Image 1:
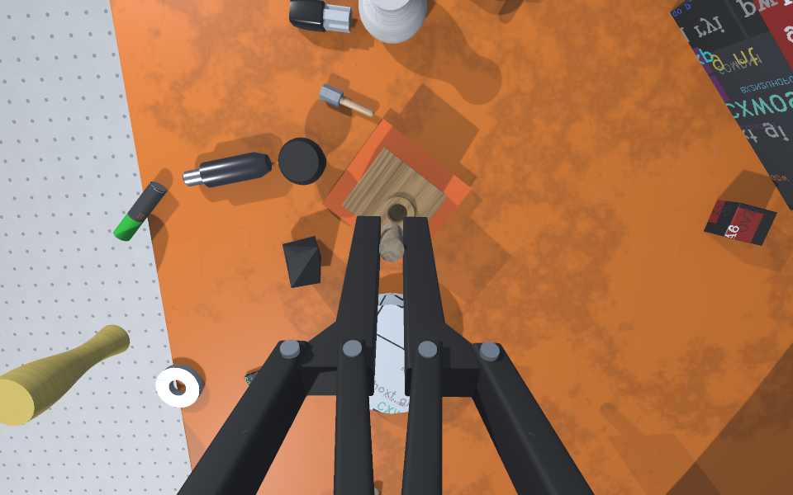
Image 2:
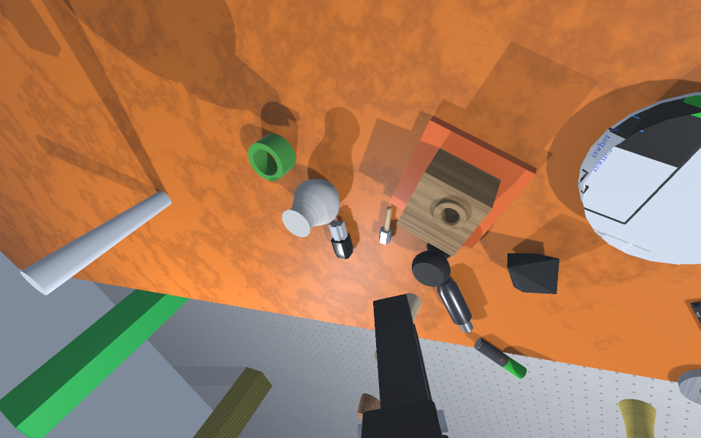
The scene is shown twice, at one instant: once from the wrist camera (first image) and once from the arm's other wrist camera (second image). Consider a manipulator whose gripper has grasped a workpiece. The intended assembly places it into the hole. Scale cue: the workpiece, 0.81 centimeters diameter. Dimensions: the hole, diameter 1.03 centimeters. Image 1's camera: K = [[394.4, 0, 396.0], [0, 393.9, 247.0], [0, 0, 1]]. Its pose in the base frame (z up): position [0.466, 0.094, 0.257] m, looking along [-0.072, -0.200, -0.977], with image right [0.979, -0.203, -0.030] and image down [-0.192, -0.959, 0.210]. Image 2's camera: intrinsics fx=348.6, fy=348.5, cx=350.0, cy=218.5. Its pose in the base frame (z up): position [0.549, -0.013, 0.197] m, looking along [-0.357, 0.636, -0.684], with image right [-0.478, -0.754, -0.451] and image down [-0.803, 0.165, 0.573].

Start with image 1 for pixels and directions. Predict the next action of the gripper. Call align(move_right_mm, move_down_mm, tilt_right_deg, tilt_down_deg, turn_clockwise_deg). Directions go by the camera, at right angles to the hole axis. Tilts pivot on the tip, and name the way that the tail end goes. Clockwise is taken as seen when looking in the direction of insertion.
align(0.8, 0.1, -2, 0, 0)
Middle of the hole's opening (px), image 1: [398, 213]
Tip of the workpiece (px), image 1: [391, 232]
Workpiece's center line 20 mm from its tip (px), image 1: [391, 242]
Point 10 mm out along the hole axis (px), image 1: [397, 215]
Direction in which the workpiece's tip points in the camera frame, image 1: [-0.01, -0.21, 0.98]
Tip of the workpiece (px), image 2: [412, 299]
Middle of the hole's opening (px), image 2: [449, 216]
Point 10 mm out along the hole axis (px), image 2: [444, 227]
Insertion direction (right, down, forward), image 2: [0.45, -0.57, 0.68]
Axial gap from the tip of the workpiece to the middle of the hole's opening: 62.3 mm
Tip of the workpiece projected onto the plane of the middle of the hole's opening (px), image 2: [449, 217]
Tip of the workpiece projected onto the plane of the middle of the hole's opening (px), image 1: [396, 213]
